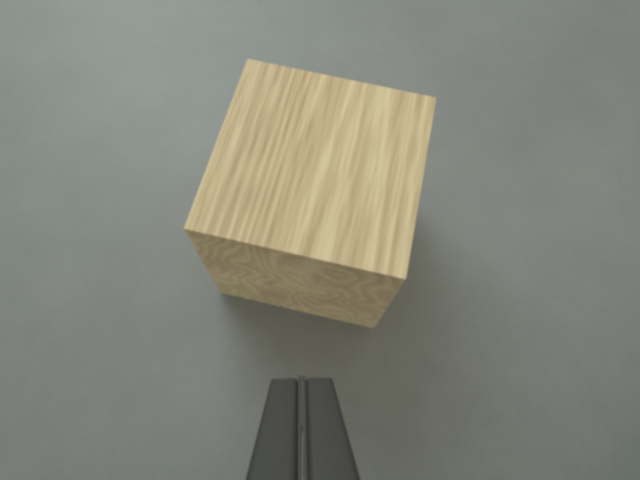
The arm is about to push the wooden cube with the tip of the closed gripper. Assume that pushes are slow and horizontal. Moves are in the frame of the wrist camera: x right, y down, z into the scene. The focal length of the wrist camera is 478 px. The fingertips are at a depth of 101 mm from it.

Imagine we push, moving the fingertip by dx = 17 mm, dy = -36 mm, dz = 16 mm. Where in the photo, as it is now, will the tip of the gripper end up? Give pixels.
(375, 230)

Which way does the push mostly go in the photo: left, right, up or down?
up

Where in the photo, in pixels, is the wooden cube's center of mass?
(316, 205)

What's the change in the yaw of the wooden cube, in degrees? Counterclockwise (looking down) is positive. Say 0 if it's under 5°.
20
